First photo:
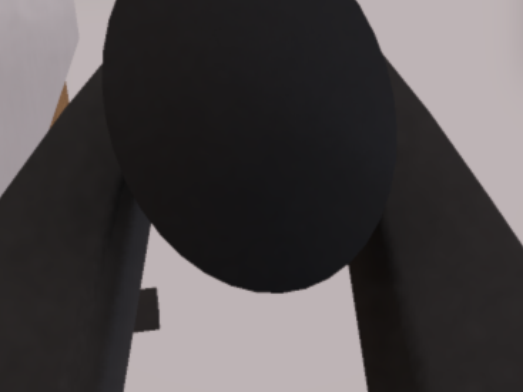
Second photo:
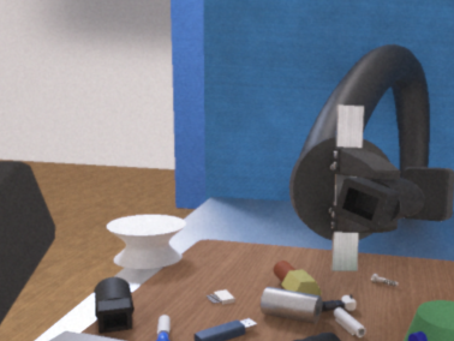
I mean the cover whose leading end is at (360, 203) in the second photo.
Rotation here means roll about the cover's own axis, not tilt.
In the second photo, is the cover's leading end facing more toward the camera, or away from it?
toward

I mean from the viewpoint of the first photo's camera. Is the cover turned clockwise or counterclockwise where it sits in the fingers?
counterclockwise
